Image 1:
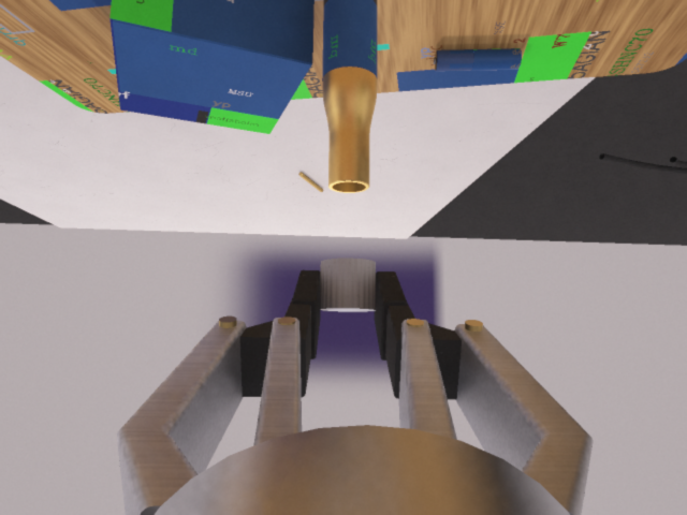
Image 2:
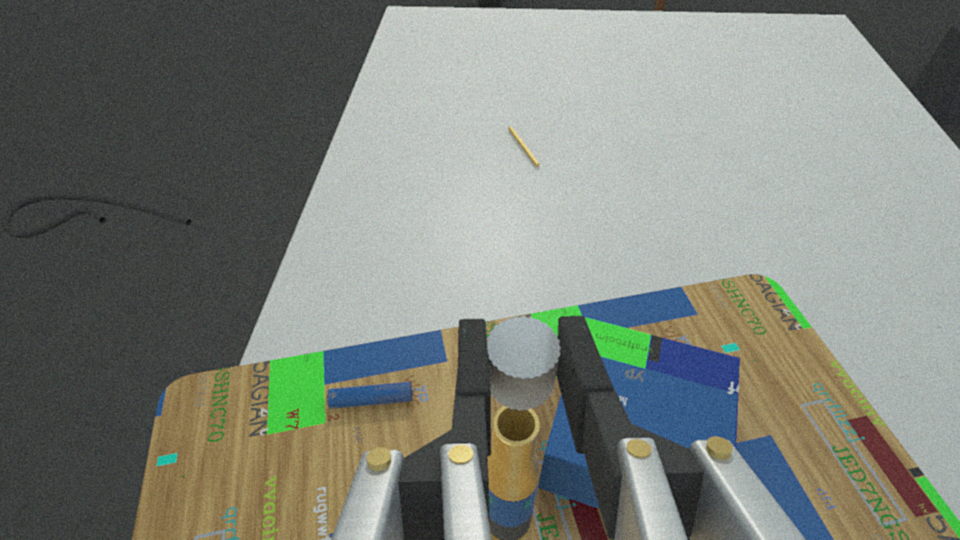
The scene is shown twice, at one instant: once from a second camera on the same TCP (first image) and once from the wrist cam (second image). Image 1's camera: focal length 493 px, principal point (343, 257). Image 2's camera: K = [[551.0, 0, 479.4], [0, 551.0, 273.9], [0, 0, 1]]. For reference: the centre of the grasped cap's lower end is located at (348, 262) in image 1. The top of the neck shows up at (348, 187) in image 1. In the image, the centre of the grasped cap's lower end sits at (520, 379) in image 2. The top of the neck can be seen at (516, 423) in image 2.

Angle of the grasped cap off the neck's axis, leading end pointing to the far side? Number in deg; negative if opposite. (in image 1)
0
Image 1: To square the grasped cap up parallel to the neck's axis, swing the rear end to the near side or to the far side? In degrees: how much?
0°
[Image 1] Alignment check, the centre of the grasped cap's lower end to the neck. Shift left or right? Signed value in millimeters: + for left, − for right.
0.0
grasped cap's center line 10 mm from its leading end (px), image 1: (347, 289)
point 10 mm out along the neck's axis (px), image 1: (348, 213)
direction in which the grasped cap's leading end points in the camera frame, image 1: [0.01, -0.99, 0.16]
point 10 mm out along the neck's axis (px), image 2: (517, 409)
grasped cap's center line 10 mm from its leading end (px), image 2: (521, 360)
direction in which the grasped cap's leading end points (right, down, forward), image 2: [0.01, 0.66, 0.75]
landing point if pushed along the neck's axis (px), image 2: (516, 423)
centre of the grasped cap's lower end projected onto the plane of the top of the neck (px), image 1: (348, 187)
